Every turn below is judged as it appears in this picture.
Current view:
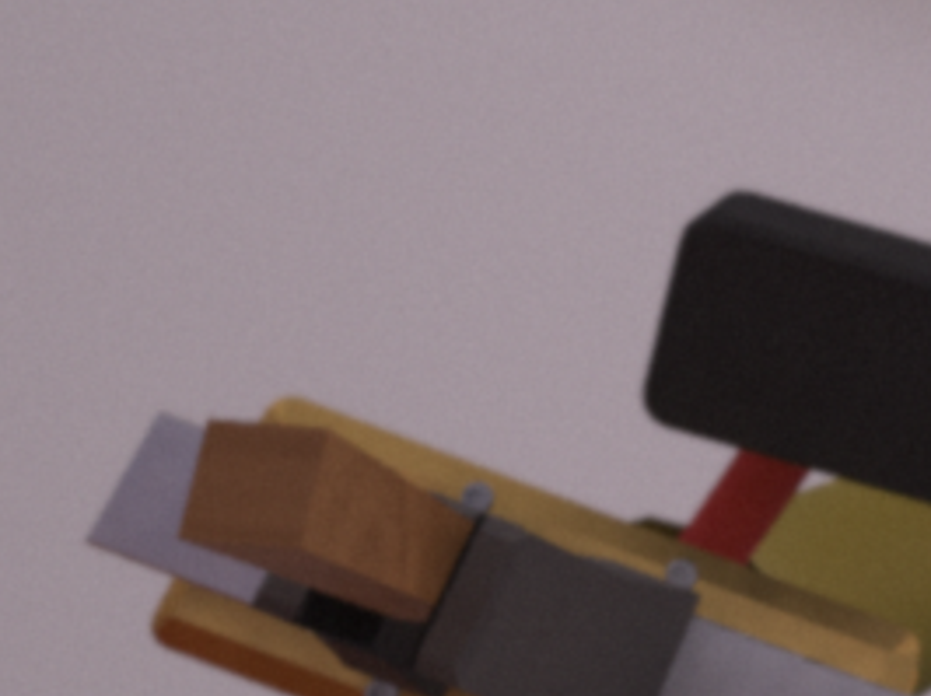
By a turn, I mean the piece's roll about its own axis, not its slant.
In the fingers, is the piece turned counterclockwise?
Yes

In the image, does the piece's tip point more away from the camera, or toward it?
Toward
